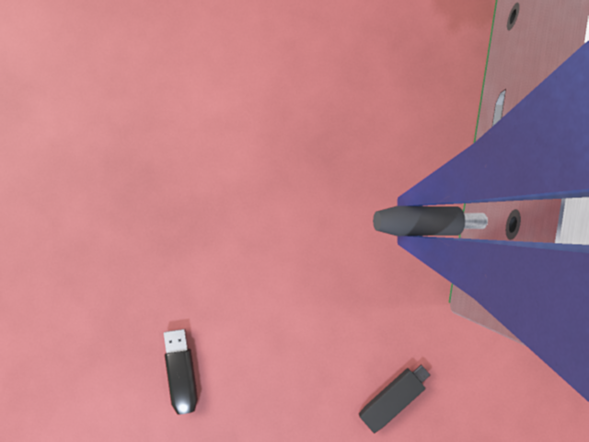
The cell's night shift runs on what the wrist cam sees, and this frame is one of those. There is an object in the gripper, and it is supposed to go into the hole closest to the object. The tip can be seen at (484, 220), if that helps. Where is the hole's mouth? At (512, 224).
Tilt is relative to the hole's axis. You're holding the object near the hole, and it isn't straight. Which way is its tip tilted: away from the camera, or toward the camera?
away

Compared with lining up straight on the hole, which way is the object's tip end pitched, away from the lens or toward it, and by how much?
Away from the lens, 15°

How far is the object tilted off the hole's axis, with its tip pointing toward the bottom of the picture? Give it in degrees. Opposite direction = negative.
-8

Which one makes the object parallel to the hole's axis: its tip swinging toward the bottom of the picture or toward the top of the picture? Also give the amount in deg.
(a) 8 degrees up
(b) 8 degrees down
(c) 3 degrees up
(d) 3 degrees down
b

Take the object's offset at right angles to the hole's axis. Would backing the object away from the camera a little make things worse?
Yes

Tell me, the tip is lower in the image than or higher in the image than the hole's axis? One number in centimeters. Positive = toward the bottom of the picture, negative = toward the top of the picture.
0.04

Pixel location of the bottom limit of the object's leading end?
(484, 226)

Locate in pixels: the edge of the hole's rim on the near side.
(516, 225)

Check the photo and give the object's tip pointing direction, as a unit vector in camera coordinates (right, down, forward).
[0.97, 0.00, 0.24]

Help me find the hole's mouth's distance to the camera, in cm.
17.9 cm

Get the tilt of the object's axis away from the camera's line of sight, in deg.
54 degrees

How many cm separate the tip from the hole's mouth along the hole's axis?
0.85 cm

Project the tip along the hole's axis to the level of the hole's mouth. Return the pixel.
(508, 225)

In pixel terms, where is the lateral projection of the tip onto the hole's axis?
(488, 220)

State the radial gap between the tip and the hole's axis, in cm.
0.36 cm
